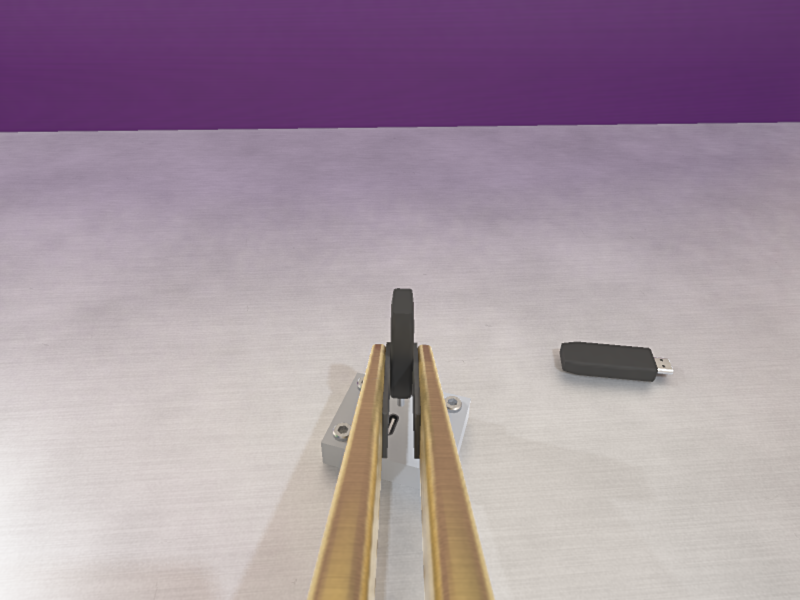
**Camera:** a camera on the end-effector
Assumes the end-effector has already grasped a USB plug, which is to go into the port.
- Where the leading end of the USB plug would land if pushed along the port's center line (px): (400, 408)
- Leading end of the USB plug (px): (400, 397)
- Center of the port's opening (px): (390, 424)
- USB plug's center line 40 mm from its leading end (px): (402, 305)
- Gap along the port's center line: 5 mm
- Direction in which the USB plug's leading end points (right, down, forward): [-0.01, 0.78, 0.63]
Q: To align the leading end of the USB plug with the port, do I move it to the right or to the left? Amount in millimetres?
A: Left, 3 mm
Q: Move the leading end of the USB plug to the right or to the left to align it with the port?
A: Left
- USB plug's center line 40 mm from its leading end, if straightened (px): (403, 302)
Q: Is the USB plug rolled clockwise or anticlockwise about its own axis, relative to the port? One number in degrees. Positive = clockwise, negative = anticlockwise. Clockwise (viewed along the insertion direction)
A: -16
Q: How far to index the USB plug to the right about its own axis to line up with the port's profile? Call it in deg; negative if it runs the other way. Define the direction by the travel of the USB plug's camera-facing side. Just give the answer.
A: -16
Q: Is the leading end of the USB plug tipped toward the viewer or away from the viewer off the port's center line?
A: Away
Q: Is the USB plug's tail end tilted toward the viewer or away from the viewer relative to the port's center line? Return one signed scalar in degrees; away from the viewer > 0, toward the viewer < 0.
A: -2
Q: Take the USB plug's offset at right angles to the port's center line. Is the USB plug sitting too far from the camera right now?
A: Yes
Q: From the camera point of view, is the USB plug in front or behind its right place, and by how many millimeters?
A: Behind, 7 mm
